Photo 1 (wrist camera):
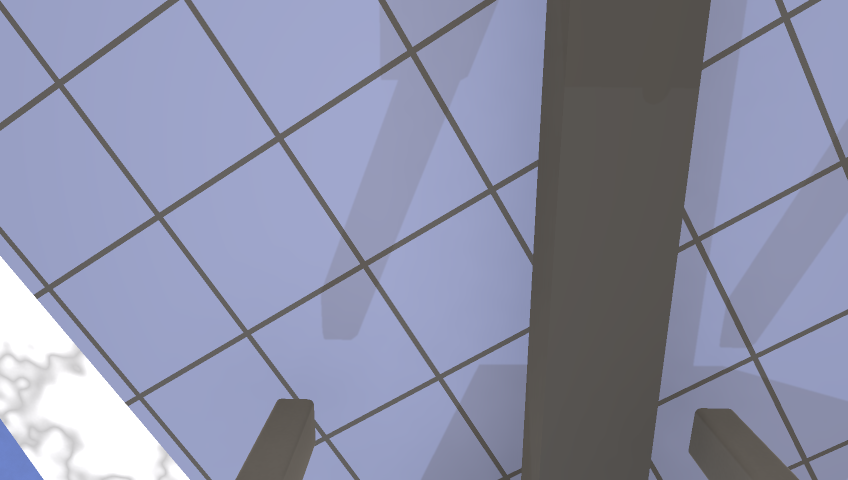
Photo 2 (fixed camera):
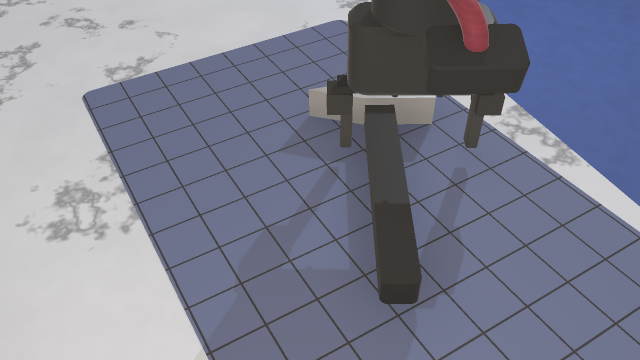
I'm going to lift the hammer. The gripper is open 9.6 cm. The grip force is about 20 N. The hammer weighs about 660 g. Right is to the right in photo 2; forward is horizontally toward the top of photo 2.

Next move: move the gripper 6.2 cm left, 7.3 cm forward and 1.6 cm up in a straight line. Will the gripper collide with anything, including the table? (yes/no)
yes
